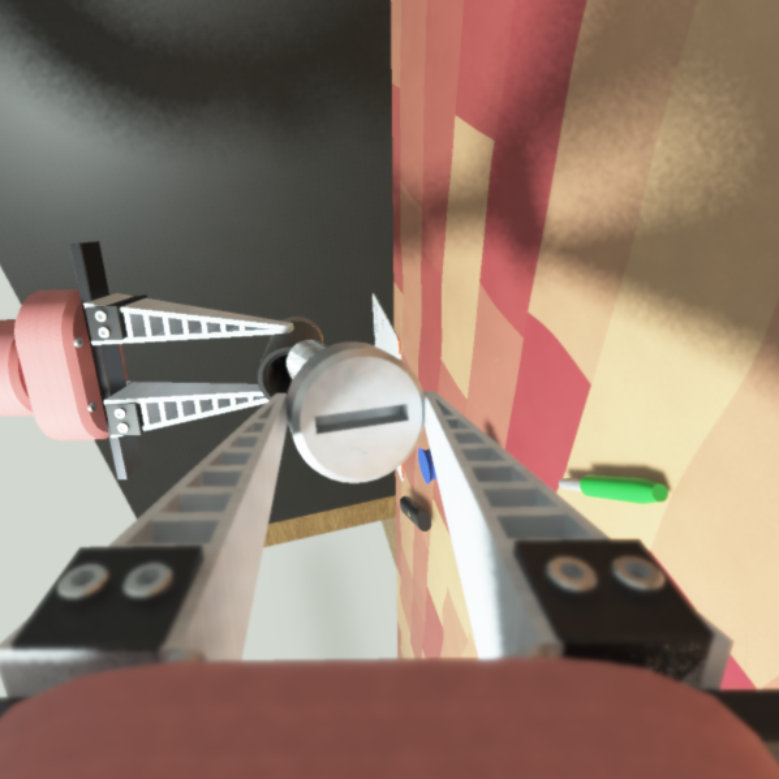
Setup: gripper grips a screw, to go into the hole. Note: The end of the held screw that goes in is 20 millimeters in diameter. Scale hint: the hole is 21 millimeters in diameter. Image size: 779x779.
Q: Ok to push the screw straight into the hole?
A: Not yet. Tilt the screw's back end 10 degrees left and 8 degrees away from the camera, pivoting on its leading end. Shift the screw 7.1 mm left and 10.6 mm away from the camera. Then push it straight in.

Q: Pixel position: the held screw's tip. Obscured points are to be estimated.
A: [308, 361]

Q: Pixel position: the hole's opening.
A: [290, 378]

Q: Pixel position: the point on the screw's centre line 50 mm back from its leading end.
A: [331, 385]

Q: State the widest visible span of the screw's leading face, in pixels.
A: 42 px

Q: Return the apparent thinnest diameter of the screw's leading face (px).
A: 40 px

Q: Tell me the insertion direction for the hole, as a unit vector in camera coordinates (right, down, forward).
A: [-0.05, -0.28, 0.96]

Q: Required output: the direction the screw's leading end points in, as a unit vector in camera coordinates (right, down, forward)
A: [-0.23, -0.17, 0.96]

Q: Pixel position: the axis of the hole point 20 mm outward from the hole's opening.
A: [287, 393]

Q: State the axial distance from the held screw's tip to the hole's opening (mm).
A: 5.8 mm

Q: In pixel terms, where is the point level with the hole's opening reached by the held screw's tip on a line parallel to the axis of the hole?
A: [309, 357]

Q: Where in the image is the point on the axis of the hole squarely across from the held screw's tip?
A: [289, 382]

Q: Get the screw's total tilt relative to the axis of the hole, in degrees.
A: 12 degrees
